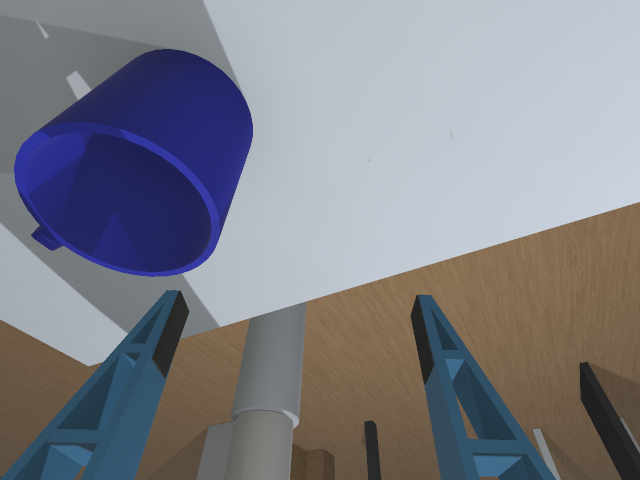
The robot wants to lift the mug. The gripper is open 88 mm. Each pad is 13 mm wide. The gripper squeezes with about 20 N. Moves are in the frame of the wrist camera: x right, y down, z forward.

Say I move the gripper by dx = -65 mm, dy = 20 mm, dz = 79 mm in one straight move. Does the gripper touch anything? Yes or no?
No

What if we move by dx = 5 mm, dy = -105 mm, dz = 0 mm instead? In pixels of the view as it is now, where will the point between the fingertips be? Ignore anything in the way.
[312, 30]

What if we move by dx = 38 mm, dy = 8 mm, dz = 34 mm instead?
[382, 307]

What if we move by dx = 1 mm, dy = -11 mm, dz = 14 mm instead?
[302, 270]

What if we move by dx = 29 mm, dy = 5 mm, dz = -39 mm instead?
[394, 348]
